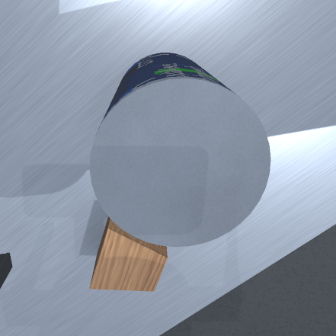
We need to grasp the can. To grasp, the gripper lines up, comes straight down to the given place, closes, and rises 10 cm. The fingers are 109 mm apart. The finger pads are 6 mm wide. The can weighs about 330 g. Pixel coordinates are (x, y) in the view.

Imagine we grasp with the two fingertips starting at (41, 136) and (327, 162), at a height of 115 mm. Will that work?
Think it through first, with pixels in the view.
Way in: clear.
The fingers overlap it by 7 mm from their tips.
Width at the pads: 65 mm
Once gripped, the pads press on it about 5° from head-on.
Weight: about 330 g
Center of mass: (170, 126), 6 mm horizontally from the middle of where it's gripped
The pads can hold that.
Answer: Yes
